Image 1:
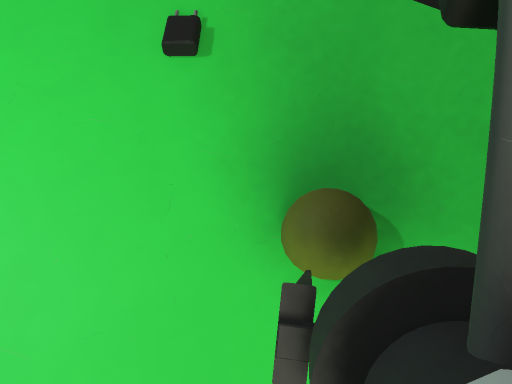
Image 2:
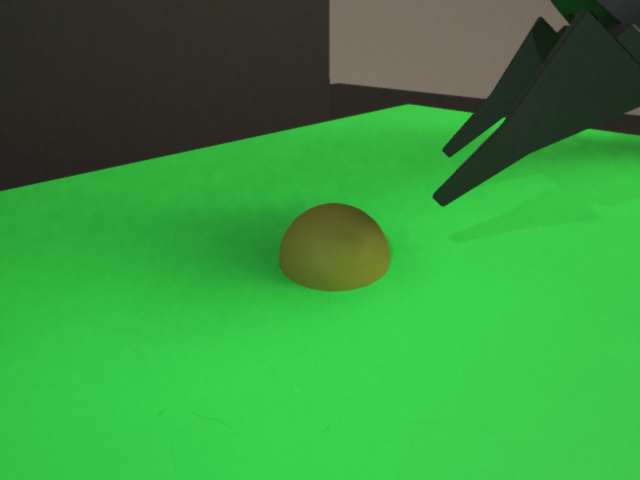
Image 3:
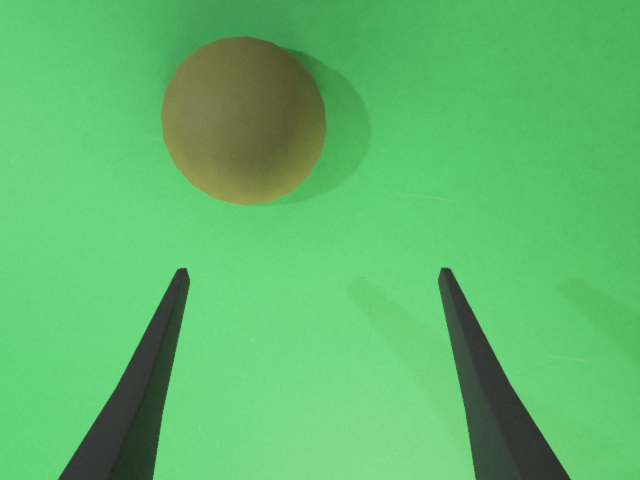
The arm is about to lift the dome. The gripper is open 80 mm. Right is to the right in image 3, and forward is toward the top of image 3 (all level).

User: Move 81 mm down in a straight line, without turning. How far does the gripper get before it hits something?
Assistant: About 47 mm
